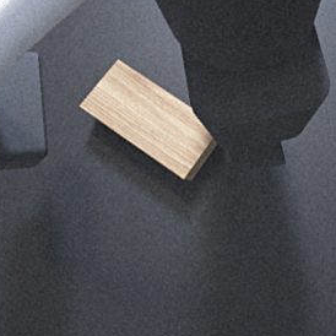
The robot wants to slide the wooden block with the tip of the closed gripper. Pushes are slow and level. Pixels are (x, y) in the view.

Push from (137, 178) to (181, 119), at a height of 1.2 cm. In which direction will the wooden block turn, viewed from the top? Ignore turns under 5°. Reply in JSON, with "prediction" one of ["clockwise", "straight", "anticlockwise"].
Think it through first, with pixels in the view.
In the view, it goes mostly up.
The center of mass is at (155, 120).
The push's line passes right of the center of mass.
Pushing up, right of the center of mass, turns it counterclockwise.
Answer: {"prediction": "anticlockwise"}
